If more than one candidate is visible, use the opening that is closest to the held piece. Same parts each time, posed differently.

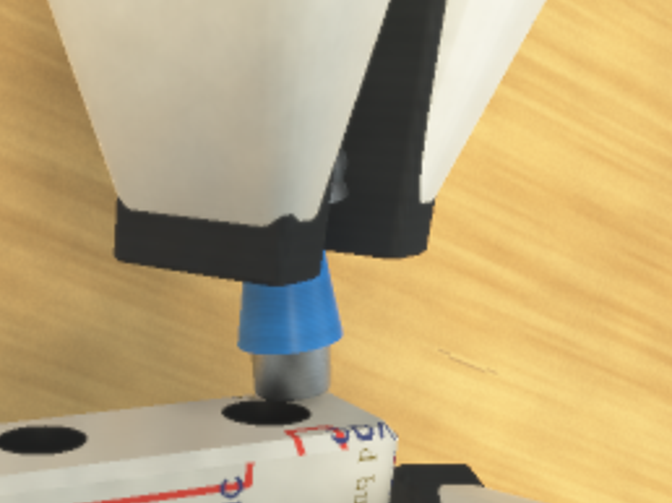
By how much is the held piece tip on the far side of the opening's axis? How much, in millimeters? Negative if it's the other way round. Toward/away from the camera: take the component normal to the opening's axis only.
4.0
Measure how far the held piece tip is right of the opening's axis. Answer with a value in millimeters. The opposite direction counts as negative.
2.9

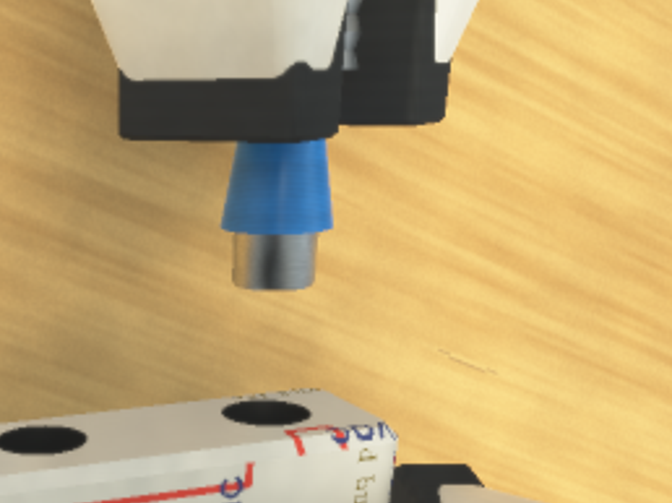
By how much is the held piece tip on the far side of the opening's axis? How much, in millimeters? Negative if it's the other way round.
0.0
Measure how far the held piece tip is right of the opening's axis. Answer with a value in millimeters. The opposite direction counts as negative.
0.0

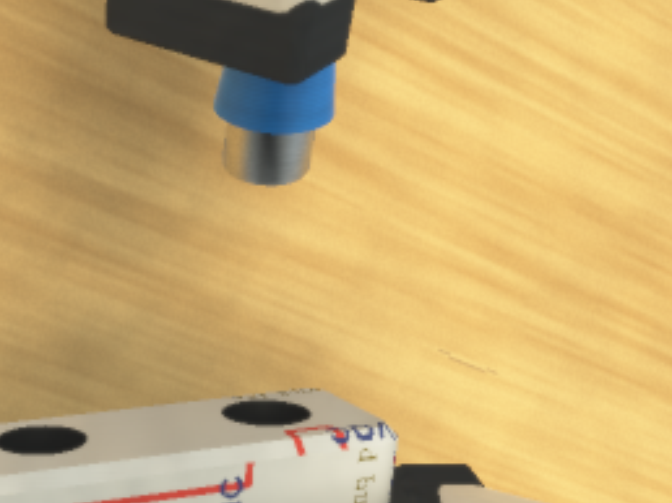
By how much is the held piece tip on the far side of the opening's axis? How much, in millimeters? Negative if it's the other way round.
-2.2
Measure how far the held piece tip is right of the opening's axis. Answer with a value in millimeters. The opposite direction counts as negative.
-1.4

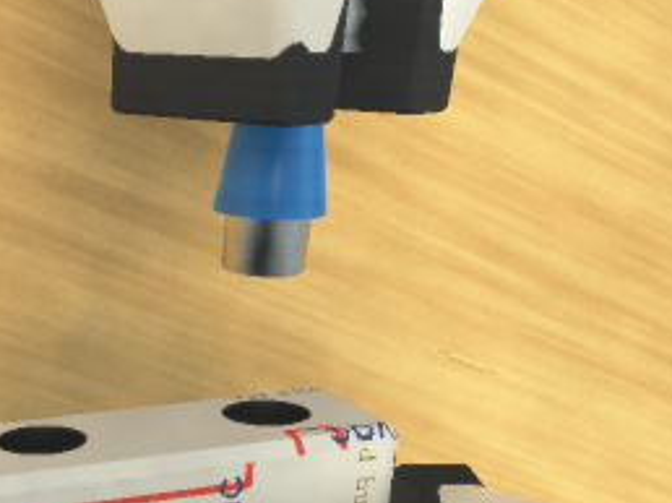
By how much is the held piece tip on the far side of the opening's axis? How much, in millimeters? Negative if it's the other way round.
-1.8
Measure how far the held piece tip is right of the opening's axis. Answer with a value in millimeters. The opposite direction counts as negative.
-1.1
